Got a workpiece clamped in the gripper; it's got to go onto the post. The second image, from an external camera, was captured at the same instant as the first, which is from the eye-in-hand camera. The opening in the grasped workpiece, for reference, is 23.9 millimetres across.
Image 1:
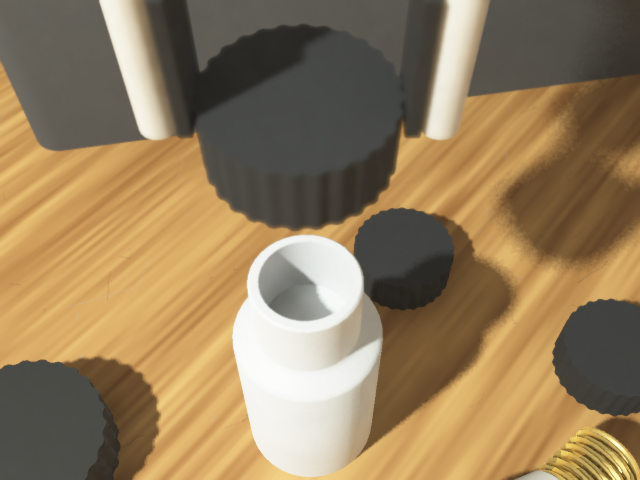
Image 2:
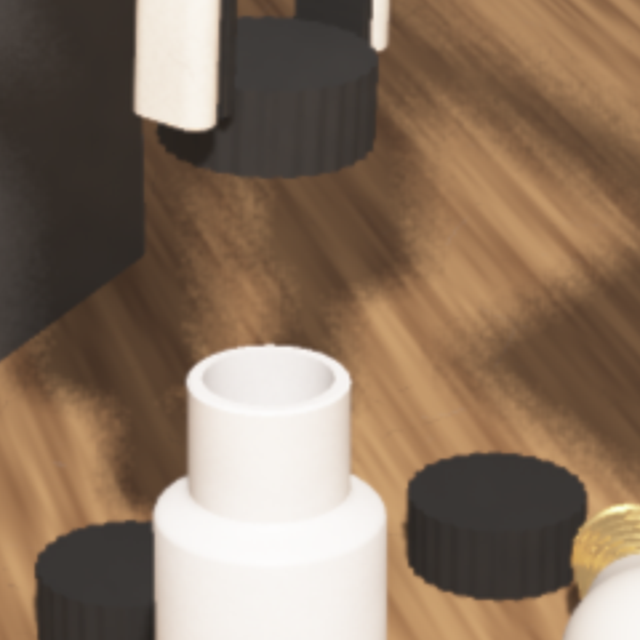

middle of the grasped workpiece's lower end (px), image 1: (300, 151)
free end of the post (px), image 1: (305, 279)
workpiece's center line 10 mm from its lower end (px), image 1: (298, 103)
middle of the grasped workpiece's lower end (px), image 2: (265, 137)
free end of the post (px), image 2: (268, 377)
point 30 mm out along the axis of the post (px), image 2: (266, 167)
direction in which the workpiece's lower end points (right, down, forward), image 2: [-0.02, 0.95, 0.30]
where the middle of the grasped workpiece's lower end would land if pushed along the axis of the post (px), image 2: (267, 377)
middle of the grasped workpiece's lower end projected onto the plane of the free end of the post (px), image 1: (305, 279)
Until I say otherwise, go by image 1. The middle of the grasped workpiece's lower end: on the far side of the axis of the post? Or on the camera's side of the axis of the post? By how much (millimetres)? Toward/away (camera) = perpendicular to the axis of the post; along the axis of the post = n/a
far side, 0.1 mm
